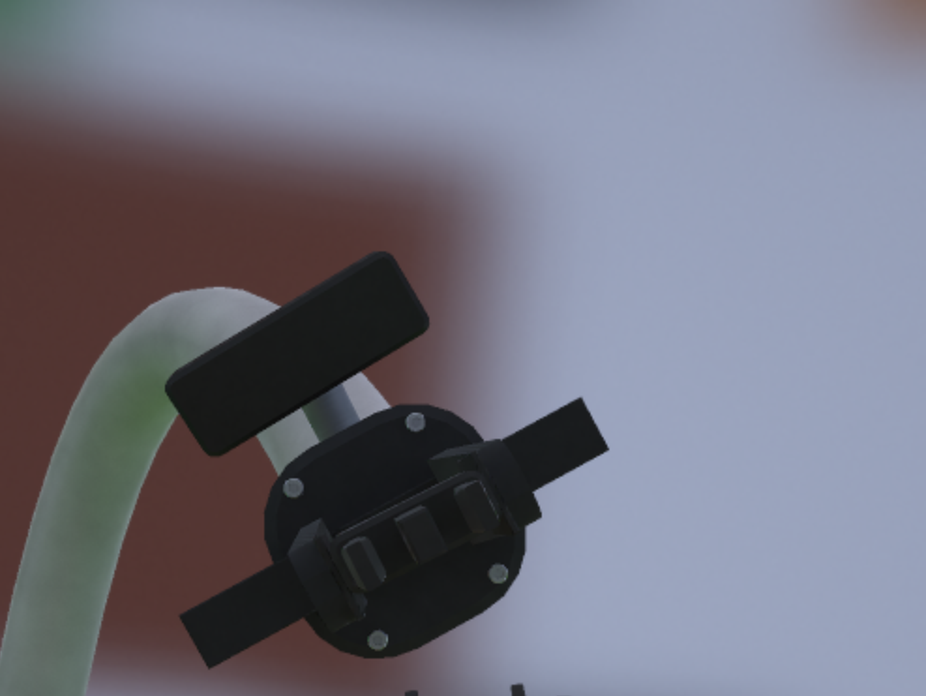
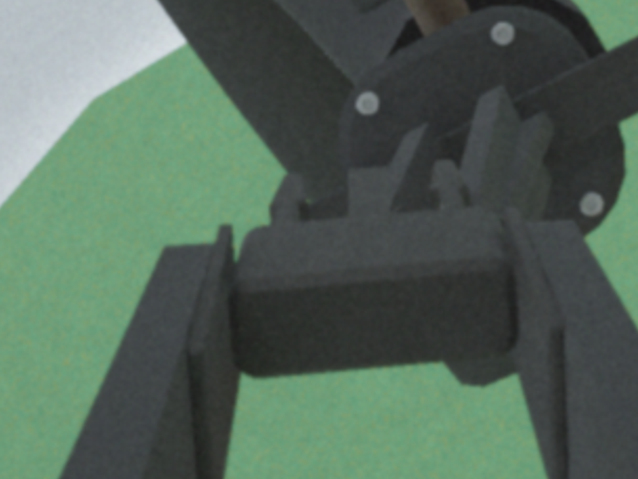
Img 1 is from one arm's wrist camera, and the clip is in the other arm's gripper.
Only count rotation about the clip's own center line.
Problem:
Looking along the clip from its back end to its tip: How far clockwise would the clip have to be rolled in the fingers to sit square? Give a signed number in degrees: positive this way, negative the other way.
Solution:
1.8
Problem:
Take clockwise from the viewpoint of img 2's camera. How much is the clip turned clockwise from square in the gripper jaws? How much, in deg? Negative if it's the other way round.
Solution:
-1.8
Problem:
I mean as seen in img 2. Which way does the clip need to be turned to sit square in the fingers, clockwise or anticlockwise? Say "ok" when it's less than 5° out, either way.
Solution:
ok
